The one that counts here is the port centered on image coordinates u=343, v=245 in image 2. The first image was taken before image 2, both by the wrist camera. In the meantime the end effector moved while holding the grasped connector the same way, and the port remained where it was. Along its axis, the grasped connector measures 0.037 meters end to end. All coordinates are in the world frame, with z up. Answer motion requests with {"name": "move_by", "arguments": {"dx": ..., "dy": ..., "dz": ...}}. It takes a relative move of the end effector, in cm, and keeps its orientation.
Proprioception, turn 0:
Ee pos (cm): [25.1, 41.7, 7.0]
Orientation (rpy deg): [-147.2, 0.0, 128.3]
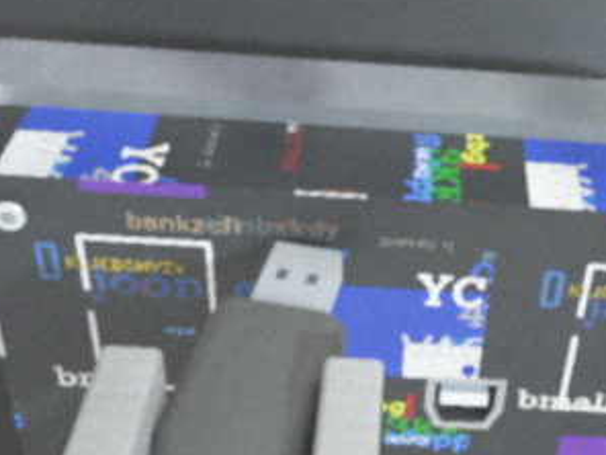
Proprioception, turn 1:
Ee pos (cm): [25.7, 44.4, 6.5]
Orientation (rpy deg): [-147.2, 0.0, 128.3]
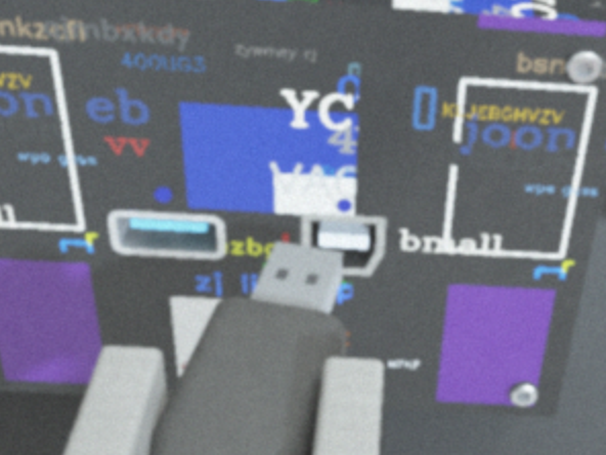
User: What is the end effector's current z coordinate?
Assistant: 6.5

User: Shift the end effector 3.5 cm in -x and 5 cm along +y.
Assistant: {"name": "move_by", "arguments": {"dx": -3.5, "dy": 5.0, "dz": 0.0}}
